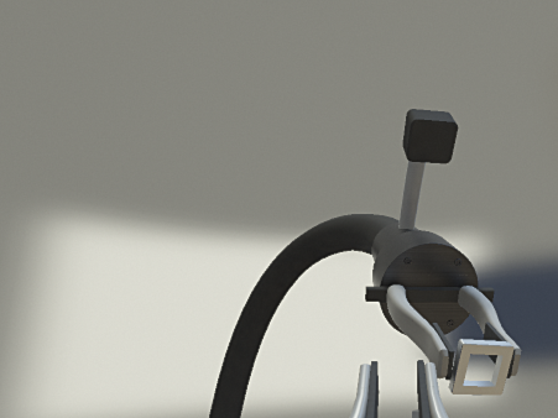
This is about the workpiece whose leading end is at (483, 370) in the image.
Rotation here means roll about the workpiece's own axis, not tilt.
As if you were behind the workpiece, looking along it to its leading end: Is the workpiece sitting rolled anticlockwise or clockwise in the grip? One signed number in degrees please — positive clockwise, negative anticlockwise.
-5
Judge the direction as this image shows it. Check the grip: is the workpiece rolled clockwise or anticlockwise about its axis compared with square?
Clockwise
